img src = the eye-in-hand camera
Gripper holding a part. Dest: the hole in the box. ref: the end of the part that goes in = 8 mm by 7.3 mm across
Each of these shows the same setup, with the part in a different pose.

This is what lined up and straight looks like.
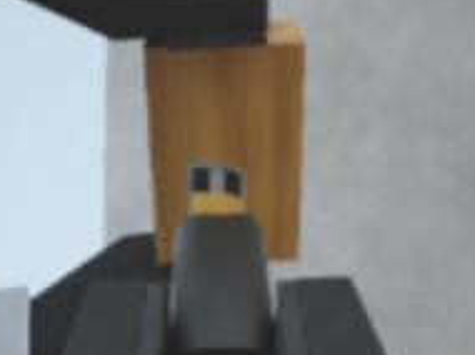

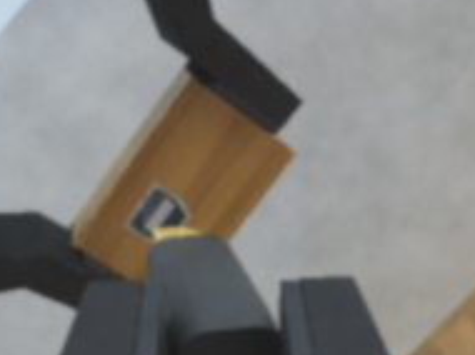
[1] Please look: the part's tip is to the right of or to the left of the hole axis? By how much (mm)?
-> 1 mm right
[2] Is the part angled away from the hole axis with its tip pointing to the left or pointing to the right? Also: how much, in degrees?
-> 2.0 degrees left
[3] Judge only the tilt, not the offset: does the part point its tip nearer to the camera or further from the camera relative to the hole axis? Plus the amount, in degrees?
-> 0.7 degrees nearer
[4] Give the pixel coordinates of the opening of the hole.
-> (159, 217)
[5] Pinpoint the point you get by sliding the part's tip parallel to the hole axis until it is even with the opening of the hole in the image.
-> (164, 208)
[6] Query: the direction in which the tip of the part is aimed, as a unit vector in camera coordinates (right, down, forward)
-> [-0.14, -0.44, 0.89]

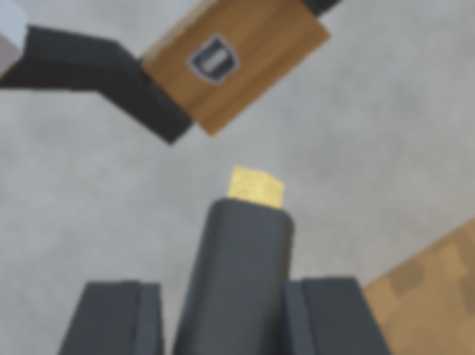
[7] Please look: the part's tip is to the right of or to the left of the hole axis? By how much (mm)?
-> 2 mm right
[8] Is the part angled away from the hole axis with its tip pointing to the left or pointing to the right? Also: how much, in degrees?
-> 10.8 degrees right
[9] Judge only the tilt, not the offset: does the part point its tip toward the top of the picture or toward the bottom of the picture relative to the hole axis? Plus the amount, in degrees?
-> 9.3 degrees up
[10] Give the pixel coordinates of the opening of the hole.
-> (215, 61)
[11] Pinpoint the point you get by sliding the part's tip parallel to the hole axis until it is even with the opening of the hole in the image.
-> (222, 74)
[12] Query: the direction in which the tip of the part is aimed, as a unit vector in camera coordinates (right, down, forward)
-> [0.17, -0.68, 0.71]

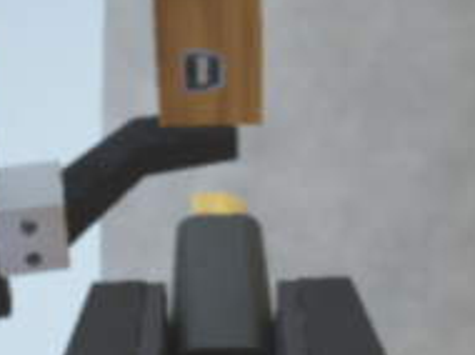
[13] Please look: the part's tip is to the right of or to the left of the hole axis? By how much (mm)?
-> 1 mm right
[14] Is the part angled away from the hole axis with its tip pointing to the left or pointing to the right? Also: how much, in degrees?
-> 0.8 degrees right
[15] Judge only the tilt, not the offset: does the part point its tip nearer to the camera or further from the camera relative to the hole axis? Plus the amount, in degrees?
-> 0.8 degrees nearer
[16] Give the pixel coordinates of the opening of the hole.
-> (202, 71)
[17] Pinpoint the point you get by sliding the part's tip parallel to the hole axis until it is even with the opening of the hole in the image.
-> (209, 88)
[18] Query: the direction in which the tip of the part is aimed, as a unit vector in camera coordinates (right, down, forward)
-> [0.02, -0.59, 0.81]

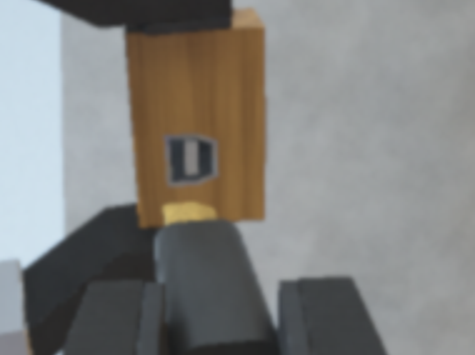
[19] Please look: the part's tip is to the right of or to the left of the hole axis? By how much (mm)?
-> 2 mm left
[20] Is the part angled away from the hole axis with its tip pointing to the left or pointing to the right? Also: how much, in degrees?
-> 3.1 degrees left
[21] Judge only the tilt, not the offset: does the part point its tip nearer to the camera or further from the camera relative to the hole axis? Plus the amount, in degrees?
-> 2.3 degrees further
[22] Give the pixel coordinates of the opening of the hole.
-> (191, 159)
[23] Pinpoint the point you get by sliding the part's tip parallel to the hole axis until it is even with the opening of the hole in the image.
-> (181, 159)
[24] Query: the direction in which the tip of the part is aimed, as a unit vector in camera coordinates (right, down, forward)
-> [-0.10, -0.55, 0.83]

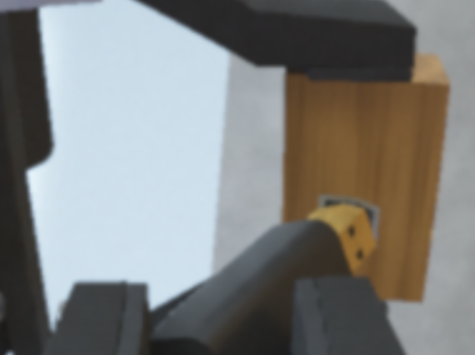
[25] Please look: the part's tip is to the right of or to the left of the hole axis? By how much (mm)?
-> 0 mm
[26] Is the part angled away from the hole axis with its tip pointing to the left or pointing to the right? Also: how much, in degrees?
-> 23.6 degrees right
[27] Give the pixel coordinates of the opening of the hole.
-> (347, 226)
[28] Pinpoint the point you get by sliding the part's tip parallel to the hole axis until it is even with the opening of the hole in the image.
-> (348, 206)
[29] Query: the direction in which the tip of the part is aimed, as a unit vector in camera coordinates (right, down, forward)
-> [0.56, -0.51, 0.65]

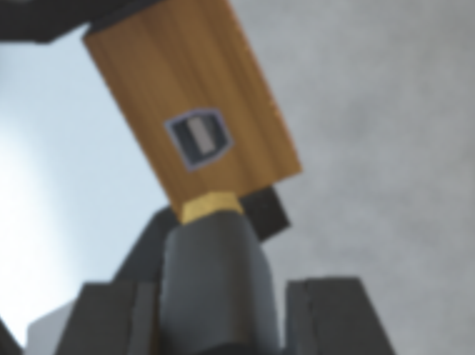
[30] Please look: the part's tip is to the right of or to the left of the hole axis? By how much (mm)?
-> 2 mm right
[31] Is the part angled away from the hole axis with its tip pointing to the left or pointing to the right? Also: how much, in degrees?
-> 0.2 degrees right
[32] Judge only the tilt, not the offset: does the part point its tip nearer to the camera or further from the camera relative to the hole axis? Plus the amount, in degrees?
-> 0.8 degrees nearer
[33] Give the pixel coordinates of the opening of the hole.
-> (201, 136)
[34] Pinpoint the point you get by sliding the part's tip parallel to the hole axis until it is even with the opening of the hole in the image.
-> (215, 165)
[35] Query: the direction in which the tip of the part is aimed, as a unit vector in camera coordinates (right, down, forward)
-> [0.02, -0.59, 0.81]

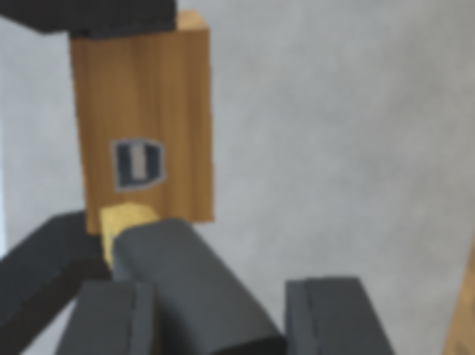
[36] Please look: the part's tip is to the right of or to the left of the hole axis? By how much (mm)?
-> 4 mm left
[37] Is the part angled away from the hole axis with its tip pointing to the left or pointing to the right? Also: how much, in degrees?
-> 13.2 degrees left
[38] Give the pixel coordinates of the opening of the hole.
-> (139, 164)
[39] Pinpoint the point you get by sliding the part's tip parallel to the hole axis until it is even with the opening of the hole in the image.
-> (116, 160)
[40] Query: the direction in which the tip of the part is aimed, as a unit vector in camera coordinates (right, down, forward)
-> [-0.36, -0.53, 0.77]
